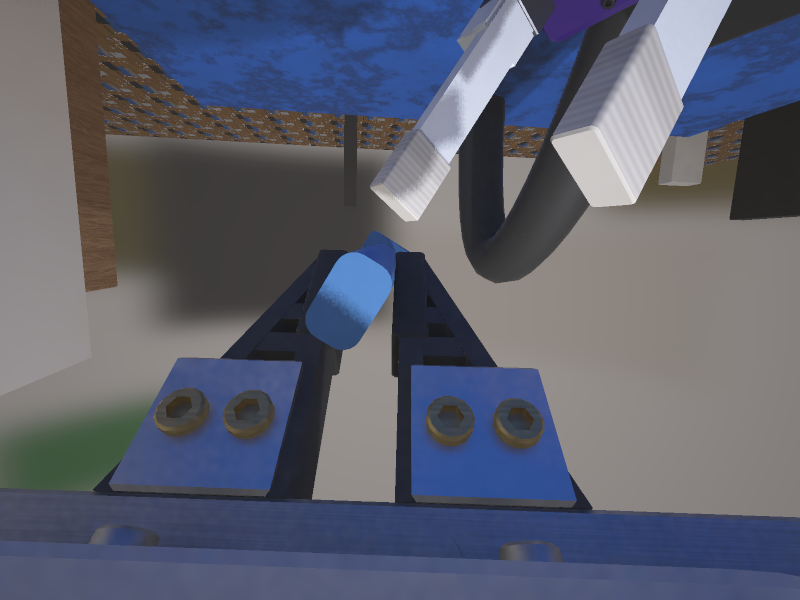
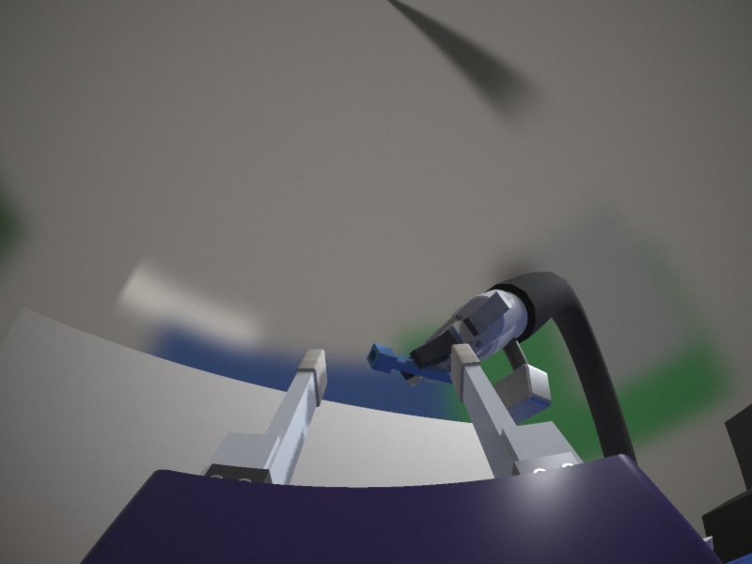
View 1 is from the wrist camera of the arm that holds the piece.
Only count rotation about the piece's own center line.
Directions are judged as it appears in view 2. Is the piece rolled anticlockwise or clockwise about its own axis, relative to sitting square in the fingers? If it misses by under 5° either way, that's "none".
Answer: anticlockwise
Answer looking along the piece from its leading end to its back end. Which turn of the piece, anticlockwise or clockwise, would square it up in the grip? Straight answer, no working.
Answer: clockwise
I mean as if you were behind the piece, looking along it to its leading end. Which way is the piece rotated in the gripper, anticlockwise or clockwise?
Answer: clockwise
